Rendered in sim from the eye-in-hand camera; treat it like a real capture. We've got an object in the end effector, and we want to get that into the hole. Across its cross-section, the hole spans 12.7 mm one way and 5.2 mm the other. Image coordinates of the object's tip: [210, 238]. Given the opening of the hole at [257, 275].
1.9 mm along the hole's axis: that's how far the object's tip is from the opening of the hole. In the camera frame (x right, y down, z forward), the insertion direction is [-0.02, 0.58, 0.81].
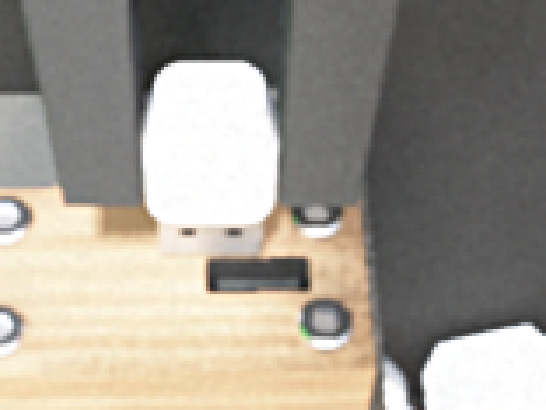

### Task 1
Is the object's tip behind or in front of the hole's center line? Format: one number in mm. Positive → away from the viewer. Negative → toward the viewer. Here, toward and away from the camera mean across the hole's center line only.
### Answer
3.8

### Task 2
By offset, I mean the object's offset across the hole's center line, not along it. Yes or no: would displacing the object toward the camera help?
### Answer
Yes

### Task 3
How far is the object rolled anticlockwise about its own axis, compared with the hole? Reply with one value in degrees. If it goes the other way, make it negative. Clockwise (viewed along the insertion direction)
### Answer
-1

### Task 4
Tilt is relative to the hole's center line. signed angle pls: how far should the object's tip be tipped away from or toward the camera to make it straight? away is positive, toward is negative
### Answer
-4°
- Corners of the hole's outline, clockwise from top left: [204, 257], [308, 255], [311, 292], [205, 294]
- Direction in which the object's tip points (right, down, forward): [-0.01, 0.52, 0.85]
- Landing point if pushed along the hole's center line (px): [210, 247]
